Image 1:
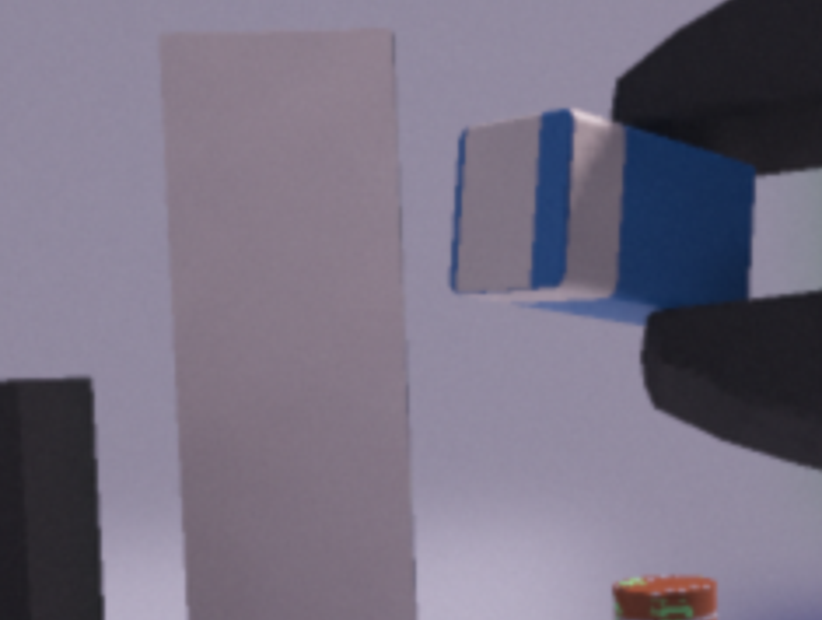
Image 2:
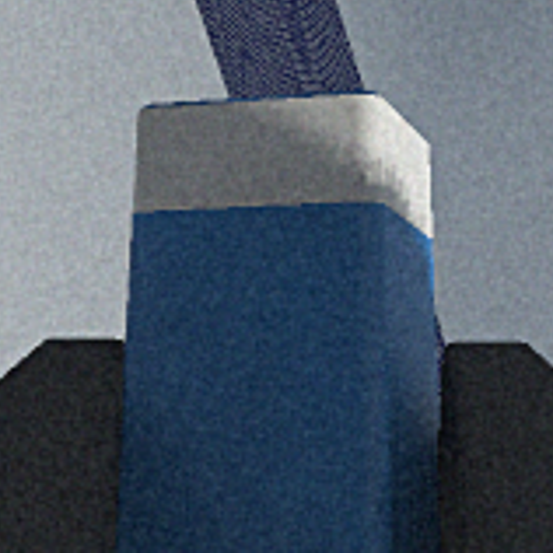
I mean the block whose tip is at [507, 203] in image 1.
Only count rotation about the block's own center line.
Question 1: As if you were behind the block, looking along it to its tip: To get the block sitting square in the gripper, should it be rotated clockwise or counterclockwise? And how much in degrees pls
17° clockwise
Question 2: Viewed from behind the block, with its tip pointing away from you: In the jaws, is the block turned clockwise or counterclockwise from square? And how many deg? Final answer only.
17° counterclockwise
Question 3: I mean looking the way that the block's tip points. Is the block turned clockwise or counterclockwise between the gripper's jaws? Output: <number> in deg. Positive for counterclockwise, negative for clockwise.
17
